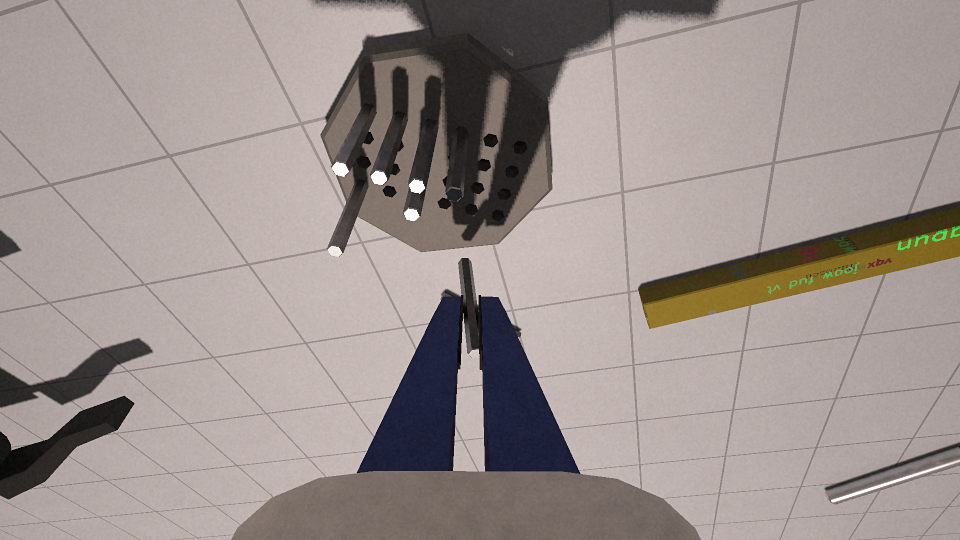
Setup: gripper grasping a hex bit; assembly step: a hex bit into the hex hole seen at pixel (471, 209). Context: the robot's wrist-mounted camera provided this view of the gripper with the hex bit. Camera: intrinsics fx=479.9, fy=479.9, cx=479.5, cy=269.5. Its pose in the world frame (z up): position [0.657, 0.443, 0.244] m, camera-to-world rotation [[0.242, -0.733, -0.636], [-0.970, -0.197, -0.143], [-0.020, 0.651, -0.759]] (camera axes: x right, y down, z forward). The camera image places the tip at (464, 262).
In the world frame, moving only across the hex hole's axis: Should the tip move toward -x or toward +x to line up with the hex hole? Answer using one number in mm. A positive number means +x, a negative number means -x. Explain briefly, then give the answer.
Move to the right ≈ 1.2 mm, along [0.17, -0.98, 0.00]
Move further from the camera ≈ -16.7 mm, along [-0.98, -0.17, 0.00]
x: 1.2 × 0.17 + -16.7 × -0.98 = 16.6 mm
Answer: 16.6

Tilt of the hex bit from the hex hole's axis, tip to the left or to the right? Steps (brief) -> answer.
Tip at (464, 262)
30 mm back along its center line: (471, 318)
If it were straight, that would be at (460, 318)
The difference has a component of 10.5 px to the right
At about 2.95 px/mm, that's 10.5 / 2.95 = 3.6 mm
Its tail end leans asin(3.6 / 30) = 7° that way, so its tip points to the left
Answer: Left

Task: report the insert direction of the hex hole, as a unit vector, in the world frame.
[0.00, 0.00, -1.00]

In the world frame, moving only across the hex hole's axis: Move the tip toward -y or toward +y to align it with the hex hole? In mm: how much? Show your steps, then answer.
Move to the right ≈ 1.2 mm, along [0.17, -0.98, 0.00]
Move further from the camera ≈ -16.7 mm, along [-0.98, -0.17, 0.00]
y: 1.2 × -0.98 + -16.7 × -0.17 = 1.7 mm
Answer: 1.7 mm +y

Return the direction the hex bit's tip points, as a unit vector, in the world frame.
[-0.03, 0.12, -0.99]

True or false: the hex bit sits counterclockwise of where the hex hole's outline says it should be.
True.

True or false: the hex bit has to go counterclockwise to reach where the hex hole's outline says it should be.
False.

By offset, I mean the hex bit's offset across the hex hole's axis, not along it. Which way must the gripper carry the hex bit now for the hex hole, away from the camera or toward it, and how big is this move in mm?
Toward the camera, 16.7 mm.

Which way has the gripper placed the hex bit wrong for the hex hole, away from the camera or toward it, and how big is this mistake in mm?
Away from the camera, 16.7 mm.
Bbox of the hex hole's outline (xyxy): [464, 203, 477, 215]
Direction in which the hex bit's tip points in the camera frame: [-0.10, -0.65, 0.76]
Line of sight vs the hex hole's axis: 34°

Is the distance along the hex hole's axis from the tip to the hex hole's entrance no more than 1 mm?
No
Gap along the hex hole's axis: 11.5 mm
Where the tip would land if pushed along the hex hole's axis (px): (466, 243)
